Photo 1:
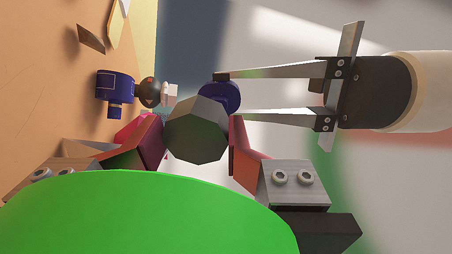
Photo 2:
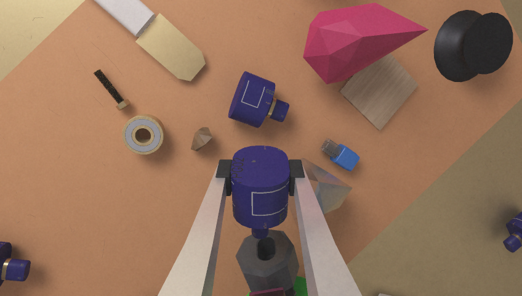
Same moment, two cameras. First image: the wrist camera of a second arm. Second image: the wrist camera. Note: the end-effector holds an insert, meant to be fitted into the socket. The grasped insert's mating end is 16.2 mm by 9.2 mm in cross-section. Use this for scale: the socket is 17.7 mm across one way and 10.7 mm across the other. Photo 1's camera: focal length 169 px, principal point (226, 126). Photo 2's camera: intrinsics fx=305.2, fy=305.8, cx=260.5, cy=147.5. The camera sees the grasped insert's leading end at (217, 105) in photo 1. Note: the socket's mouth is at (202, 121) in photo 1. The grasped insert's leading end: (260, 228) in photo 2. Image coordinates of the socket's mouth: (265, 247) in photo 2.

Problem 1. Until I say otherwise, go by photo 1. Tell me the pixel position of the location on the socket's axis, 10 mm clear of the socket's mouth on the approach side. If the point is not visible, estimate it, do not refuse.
(204, 112)

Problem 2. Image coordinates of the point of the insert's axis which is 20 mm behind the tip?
(219, 99)

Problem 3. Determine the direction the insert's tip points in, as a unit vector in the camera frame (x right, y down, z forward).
[-0.03, 0.39, -0.92]

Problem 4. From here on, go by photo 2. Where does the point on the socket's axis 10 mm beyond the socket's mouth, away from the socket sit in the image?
(262, 236)

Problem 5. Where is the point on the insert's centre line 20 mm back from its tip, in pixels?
(260, 199)

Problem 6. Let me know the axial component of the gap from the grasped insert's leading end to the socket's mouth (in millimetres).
23.6 mm

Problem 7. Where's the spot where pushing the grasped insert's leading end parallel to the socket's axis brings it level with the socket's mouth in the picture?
(269, 256)

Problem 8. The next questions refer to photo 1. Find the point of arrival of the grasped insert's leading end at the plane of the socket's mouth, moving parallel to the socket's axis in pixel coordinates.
(213, 123)

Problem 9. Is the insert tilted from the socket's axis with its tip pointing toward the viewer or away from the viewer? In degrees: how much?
toward, 14 degrees

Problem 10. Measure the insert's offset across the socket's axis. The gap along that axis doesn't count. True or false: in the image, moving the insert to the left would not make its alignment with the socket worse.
True

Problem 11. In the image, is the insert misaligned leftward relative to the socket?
No

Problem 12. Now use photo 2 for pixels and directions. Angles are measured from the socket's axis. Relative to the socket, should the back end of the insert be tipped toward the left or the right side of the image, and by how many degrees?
Toward the left side, 14 degrees
